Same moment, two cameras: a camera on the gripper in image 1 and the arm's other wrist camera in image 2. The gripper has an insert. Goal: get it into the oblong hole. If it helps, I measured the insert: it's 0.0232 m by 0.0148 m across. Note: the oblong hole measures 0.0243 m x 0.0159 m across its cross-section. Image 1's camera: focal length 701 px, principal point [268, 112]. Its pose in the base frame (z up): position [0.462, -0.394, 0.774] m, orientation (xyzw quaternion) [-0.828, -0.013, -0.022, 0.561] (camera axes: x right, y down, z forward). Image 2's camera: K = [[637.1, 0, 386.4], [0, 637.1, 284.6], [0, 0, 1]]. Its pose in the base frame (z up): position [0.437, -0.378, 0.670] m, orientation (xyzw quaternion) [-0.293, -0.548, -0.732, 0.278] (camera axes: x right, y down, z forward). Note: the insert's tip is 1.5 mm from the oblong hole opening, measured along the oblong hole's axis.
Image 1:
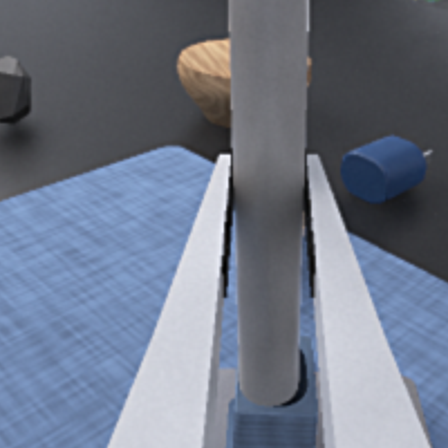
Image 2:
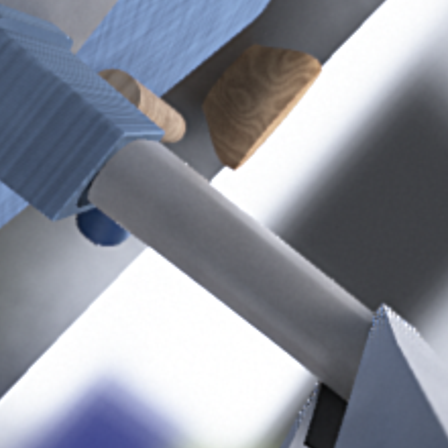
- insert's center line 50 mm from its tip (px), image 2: [333, 334]

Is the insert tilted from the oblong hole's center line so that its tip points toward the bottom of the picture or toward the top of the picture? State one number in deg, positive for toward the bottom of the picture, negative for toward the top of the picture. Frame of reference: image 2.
1
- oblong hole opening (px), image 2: [115, 173]
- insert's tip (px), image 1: [268, 368]

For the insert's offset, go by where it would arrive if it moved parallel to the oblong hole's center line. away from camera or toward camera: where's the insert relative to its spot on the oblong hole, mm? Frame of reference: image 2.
toward camera, 1.3 mm

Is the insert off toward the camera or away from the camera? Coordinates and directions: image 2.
toward the camera

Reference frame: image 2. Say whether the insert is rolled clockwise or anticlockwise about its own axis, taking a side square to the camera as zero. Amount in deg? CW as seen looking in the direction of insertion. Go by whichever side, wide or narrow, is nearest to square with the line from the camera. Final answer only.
anticlockwise, 14°
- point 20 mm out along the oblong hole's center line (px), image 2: [199, 242]
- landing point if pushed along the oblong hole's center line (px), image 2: [120, 165]
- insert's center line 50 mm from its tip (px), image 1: [268, 208]
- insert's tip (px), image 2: [127, 171]
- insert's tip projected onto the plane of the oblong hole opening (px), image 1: [268, 372]

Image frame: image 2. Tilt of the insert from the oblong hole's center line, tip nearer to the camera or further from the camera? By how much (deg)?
further, 7°
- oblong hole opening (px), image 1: [276, 370]
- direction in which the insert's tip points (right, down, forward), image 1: [0.00, 0.88, 0.47]
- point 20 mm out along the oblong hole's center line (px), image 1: [280, 306]
